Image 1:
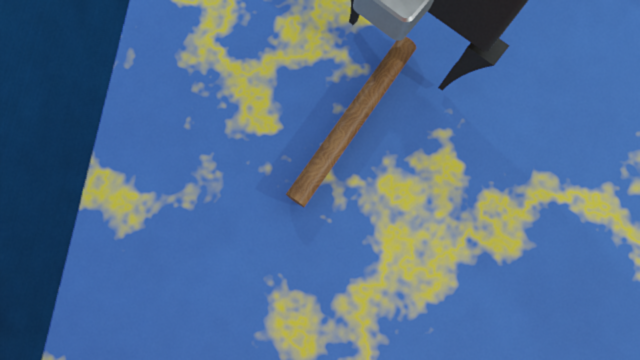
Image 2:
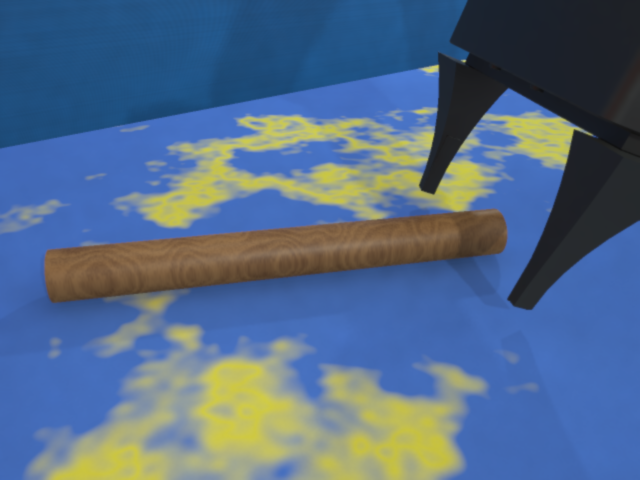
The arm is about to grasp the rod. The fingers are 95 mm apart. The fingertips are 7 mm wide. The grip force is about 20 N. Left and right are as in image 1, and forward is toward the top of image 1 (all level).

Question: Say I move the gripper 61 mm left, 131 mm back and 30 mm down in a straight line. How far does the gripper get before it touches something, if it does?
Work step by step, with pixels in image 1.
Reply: Path of the gripper's tip: (396, 54) to (328, 203)
Height above the table: 6 mm to -23 mm
After 25 mm, a finger hits the table at (430, 110).
Answer: About 25 mm
